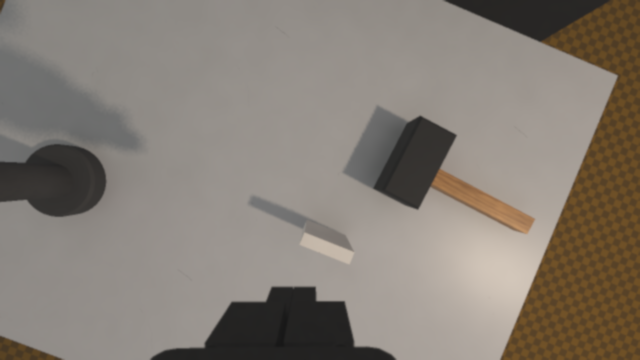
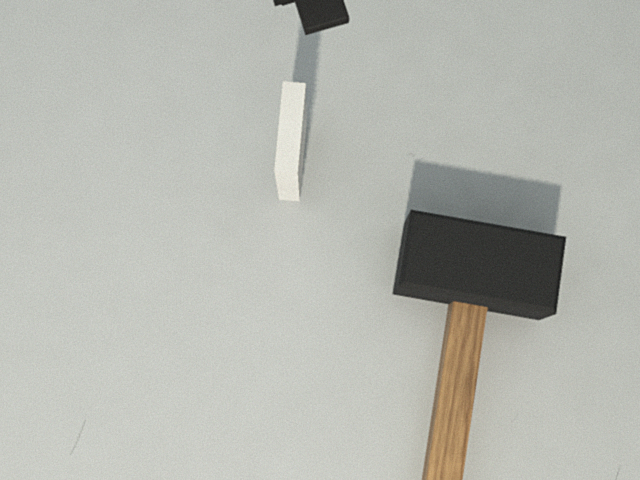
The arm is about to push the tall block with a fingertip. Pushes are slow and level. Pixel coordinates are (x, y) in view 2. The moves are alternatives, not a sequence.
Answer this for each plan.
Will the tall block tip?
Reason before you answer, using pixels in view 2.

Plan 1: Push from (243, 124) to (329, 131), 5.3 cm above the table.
Center of mass: (291, 144)
The push is 5.3 cm up, and the edge of the base is 0.7 cm past the center of mass.
Tipping takes table friction over about 0.1, and most tables have more.
Answer: Yes.

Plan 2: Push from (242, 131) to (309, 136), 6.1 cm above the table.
Center of mass: (291, 144)
The push is 6.1 cm up, and the edge of the base is 0.7 cm past the center of mass.
Tipping takes table friction over about 0.1, and most tables have more.
Answer: Yes.
